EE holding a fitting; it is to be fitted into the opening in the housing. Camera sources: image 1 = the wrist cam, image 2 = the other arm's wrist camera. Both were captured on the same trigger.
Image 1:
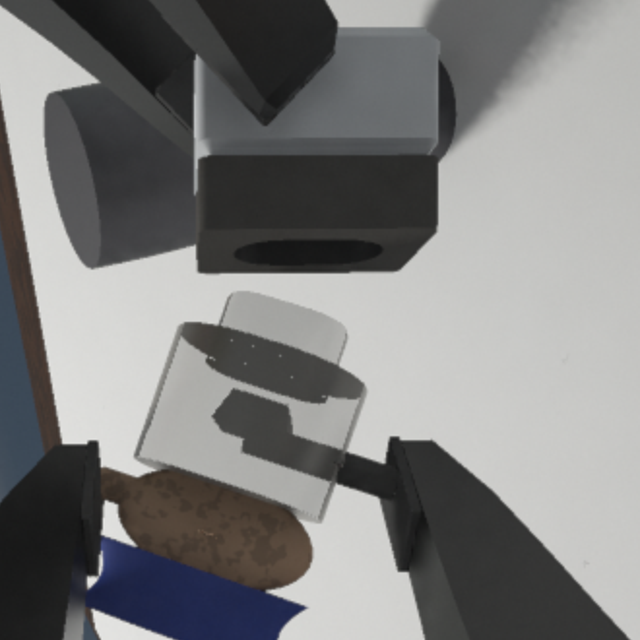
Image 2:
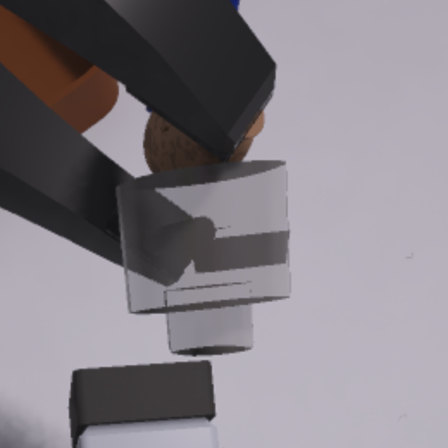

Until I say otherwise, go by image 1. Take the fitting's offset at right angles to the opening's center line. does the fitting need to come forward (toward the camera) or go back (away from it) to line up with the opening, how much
forward, 13.6 mm
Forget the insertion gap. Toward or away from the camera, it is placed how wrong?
Too far away from the camera
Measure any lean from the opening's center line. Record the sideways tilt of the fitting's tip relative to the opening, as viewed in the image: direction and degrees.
Right, 19°
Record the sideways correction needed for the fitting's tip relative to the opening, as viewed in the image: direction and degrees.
Left, 19°
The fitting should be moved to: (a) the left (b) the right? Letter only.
b
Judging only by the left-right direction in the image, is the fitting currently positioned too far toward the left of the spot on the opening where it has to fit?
Yes
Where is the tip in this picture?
[289, 313]
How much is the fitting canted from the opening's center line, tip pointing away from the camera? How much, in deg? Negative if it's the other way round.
6
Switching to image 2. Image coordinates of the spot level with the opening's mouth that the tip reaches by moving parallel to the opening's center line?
[213, 380]
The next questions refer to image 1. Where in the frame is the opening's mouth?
[308, 253]
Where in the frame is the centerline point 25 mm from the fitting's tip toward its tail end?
[233, 474]
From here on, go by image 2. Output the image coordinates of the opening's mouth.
[133, 387]
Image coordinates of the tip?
[210, 350]
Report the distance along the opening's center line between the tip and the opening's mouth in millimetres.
5.2 mm
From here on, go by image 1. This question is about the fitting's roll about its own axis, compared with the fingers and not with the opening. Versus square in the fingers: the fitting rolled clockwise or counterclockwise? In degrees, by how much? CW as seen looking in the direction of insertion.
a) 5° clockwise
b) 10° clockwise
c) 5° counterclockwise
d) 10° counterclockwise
d
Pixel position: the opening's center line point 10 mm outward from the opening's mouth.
[308, 330]
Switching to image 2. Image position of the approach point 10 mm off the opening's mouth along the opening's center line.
[128, 329]
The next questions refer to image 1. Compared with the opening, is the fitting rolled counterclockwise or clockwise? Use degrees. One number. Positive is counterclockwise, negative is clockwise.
11
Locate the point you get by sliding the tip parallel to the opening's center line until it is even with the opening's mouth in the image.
[288, 278]
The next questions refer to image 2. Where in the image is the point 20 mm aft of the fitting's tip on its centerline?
[202, 226]
